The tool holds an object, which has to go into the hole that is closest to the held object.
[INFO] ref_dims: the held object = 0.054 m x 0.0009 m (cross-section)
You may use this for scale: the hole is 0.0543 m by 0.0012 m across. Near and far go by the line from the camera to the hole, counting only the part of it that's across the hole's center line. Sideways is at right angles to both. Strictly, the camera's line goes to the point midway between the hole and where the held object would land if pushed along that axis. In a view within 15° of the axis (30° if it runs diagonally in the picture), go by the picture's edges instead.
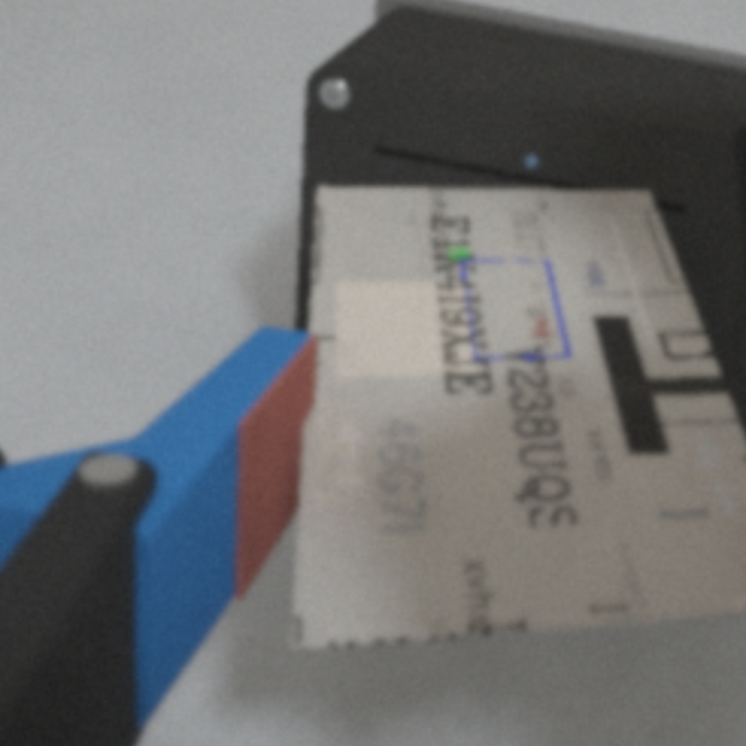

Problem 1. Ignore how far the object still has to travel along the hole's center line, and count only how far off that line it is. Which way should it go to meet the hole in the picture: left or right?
Right
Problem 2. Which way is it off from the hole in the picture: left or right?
Left
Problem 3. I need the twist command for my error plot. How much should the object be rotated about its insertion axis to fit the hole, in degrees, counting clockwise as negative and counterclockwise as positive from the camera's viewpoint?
-2°
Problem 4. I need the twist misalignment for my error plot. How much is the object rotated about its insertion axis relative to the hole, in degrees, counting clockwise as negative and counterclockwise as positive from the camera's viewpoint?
2°
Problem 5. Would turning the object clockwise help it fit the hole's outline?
Yes.
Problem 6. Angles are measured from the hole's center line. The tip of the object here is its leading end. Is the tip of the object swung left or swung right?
It's swung left.
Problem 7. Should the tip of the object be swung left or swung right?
It should be swung right.
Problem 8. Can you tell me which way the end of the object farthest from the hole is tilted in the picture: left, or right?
Right
